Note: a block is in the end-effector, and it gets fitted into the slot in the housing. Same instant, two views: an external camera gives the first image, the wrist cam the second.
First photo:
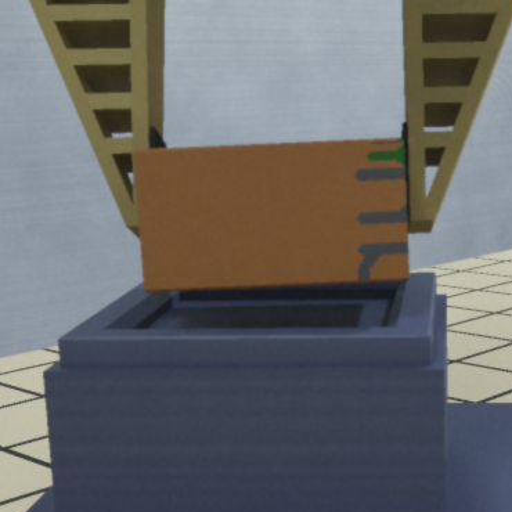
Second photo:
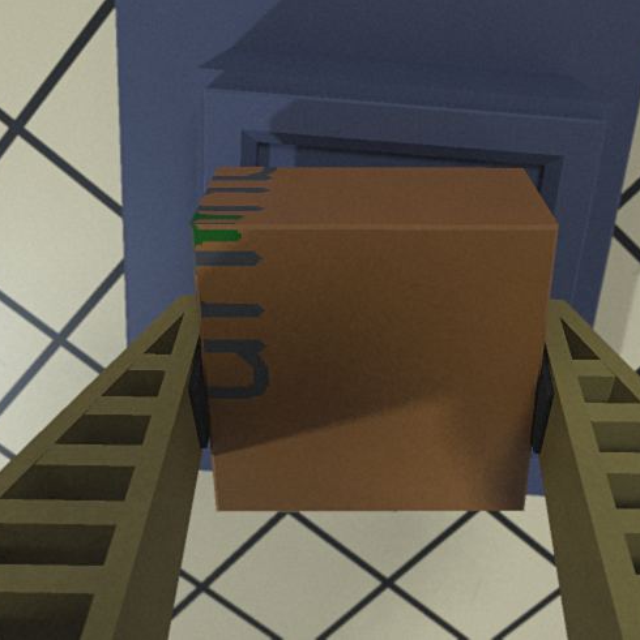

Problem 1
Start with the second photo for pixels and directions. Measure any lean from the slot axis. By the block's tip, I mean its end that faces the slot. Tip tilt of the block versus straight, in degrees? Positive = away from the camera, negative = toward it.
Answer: -4°
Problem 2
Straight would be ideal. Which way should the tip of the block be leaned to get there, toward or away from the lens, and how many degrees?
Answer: Away from the lens, 4°
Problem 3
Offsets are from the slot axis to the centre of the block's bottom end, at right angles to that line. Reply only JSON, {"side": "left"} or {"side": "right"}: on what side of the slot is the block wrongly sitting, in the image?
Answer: {"side": "left"}
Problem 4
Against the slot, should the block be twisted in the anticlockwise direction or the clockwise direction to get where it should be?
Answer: clockwise
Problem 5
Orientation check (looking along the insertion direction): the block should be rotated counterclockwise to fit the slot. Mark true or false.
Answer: False
